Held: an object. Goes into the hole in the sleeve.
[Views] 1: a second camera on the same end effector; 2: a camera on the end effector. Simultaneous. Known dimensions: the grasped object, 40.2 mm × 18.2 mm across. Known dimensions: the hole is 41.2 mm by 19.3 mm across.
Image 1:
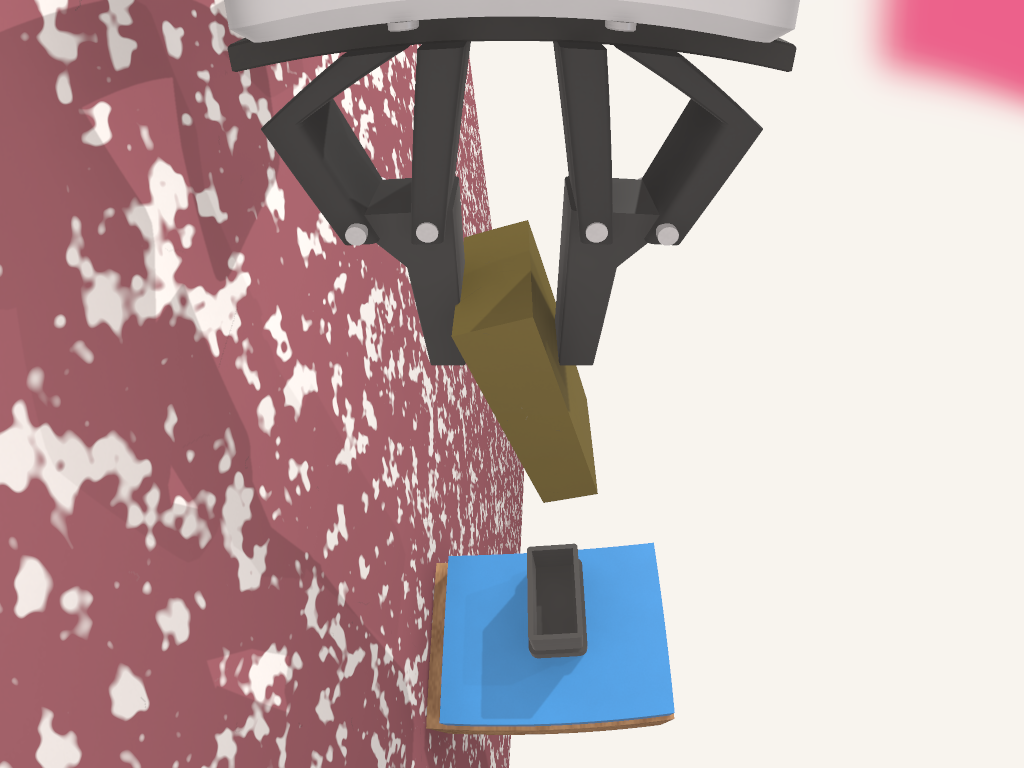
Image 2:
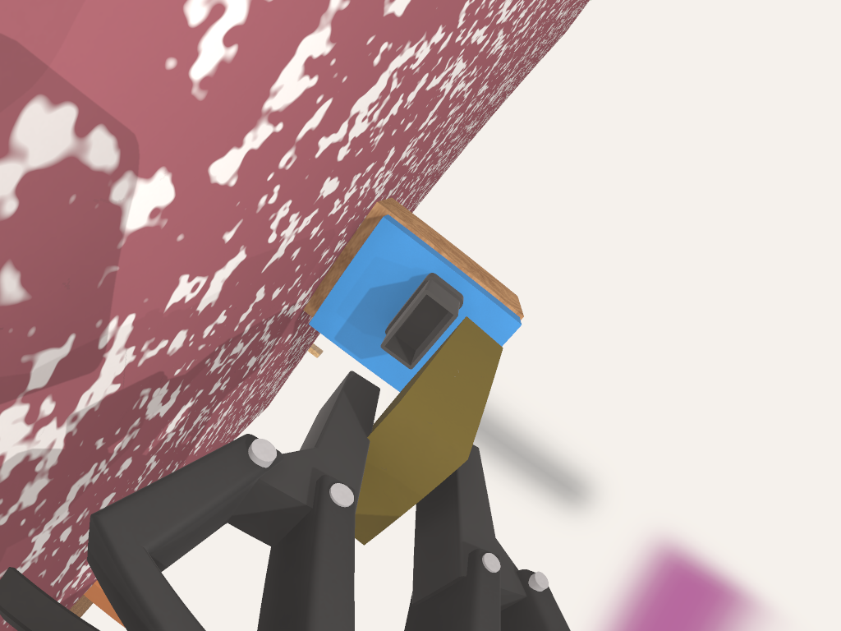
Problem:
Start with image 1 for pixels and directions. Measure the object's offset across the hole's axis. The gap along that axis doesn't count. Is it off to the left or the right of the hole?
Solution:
right
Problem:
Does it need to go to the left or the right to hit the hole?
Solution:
left
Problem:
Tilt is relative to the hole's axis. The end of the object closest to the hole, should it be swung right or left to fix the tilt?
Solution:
It should be swung left.
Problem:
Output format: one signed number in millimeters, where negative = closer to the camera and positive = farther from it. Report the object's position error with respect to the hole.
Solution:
25.4
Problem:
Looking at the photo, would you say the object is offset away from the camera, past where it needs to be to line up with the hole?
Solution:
Yes
